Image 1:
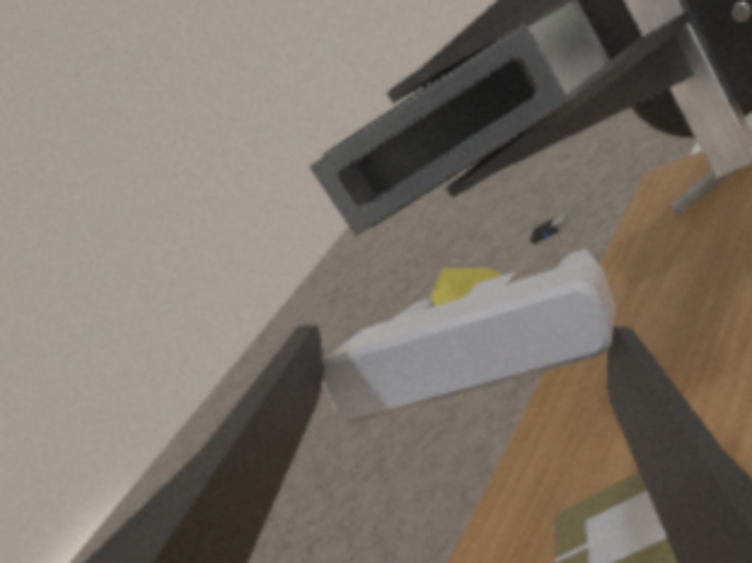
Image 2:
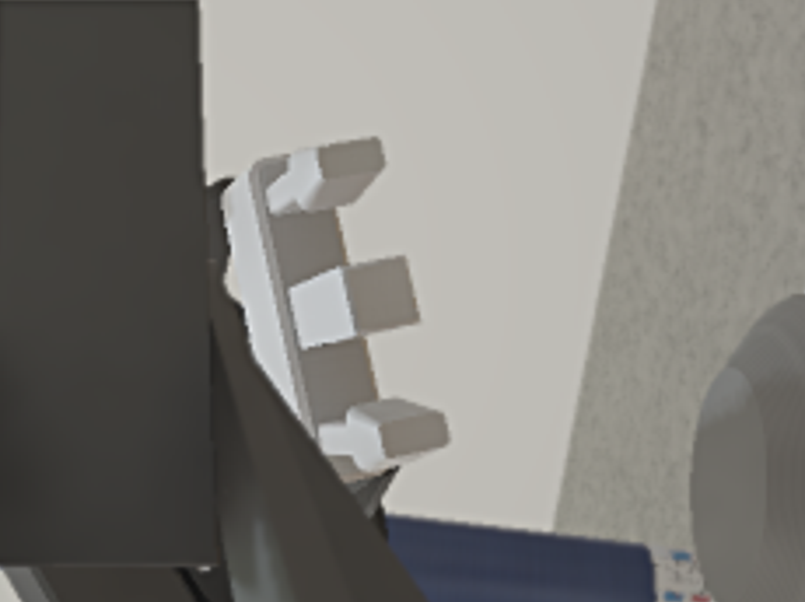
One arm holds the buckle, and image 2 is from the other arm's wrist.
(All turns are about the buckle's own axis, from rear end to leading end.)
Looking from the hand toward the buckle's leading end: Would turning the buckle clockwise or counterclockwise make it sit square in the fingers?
clockwise
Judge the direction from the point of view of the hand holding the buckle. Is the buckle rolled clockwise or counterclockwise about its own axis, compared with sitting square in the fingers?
counterclockwise
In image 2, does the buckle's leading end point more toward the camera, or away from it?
toward
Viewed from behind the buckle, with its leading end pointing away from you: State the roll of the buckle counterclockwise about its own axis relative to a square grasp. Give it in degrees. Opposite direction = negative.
21
